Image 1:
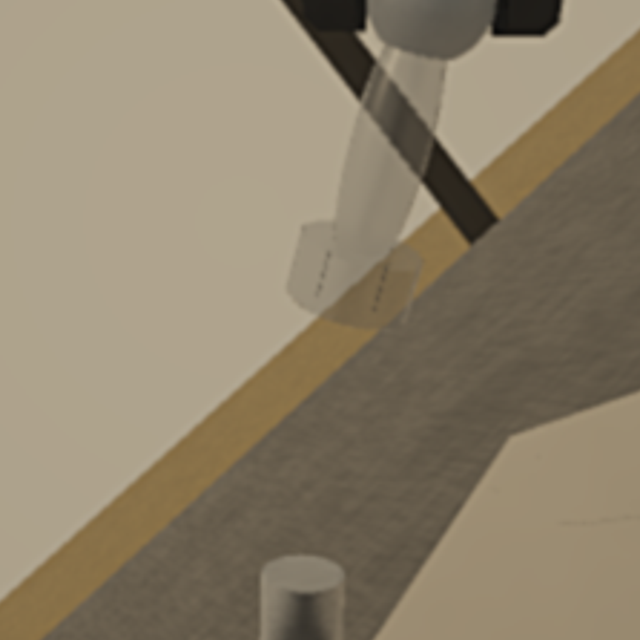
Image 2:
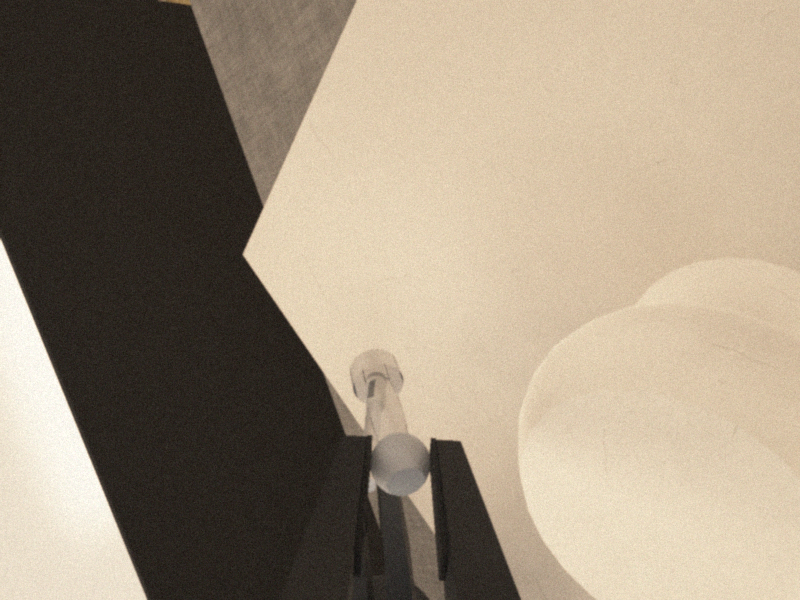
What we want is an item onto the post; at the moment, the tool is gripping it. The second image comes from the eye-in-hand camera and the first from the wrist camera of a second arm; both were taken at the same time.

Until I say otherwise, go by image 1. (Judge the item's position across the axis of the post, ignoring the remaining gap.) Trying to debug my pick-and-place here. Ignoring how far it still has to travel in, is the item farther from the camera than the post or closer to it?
Farther

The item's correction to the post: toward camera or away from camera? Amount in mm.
Toward camera, 63.2 mm.

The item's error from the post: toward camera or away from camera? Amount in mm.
Away from camera, 63.2 mm.

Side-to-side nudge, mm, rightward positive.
-3.9 mm

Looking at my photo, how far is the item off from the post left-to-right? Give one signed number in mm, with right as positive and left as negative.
+3.9 mm

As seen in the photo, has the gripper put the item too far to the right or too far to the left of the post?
It has put it too far to the right.

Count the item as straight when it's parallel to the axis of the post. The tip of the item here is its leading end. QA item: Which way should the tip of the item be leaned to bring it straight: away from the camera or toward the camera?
The tip should be leaned 6.1° toward the camera.

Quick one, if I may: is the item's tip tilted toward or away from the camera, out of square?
Away

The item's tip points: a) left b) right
a

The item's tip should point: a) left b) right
b

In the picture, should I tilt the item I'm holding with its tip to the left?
No
